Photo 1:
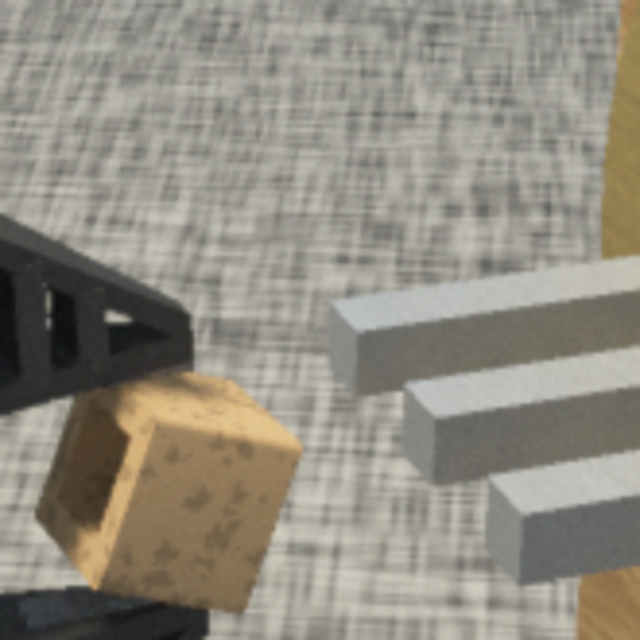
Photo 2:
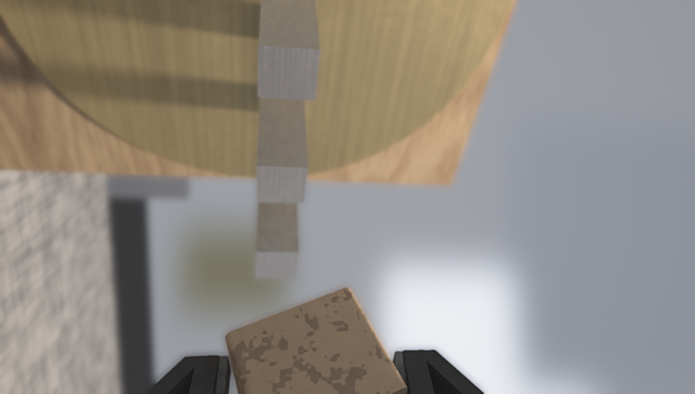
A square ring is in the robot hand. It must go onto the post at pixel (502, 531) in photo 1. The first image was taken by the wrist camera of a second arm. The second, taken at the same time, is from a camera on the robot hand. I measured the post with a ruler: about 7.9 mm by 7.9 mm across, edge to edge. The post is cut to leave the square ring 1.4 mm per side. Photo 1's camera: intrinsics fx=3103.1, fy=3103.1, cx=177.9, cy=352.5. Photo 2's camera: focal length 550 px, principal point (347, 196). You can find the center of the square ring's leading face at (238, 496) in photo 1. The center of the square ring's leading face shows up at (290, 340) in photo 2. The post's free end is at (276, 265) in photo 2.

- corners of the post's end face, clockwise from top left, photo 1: (487, 475), (522, 514), (518, 587), (483, 547)
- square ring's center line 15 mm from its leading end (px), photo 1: (100, 469)
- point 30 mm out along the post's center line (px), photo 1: (205, 583)
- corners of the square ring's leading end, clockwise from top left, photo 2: (223, 332), (350, 283), (343, 346), (236, 391)
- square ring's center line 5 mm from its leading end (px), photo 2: (304, 370)
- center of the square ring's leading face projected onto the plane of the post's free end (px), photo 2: (289, 223)
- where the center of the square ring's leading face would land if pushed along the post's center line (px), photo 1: (454, 460)

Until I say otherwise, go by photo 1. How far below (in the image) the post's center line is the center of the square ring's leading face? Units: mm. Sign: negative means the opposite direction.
-8

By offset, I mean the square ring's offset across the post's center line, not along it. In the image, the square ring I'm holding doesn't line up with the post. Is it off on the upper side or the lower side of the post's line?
upper

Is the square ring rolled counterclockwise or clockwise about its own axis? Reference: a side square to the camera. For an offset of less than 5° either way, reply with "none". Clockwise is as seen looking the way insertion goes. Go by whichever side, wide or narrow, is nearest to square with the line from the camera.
clockwise

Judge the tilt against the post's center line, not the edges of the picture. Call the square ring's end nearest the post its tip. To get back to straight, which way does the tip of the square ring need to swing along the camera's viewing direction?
Toward the camera

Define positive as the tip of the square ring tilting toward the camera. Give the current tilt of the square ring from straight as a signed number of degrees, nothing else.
-12

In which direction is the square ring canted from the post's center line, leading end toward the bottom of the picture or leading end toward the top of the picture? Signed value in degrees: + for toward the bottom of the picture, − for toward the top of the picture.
+18

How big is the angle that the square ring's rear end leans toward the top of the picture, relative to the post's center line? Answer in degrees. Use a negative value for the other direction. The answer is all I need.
+18

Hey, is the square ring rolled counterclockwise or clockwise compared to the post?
counterclockwise

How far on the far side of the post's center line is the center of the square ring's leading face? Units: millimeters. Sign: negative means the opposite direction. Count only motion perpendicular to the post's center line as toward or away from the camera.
+9

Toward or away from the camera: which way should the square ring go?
Toward the camera
